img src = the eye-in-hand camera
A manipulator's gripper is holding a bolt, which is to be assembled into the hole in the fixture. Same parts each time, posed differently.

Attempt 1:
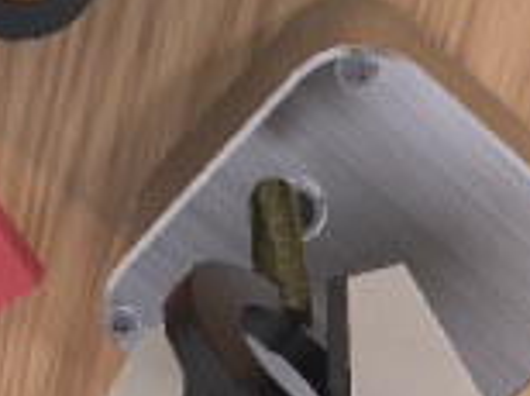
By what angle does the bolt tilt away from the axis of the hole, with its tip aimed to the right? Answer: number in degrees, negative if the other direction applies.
-3.0
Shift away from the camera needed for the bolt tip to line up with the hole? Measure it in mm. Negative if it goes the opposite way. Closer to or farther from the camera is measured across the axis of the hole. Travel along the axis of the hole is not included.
7

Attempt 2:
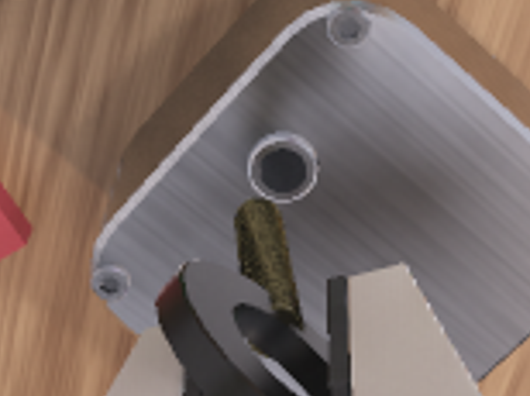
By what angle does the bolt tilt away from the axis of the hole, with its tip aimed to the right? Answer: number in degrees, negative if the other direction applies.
-3.8
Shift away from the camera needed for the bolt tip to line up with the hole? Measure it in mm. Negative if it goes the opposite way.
-1
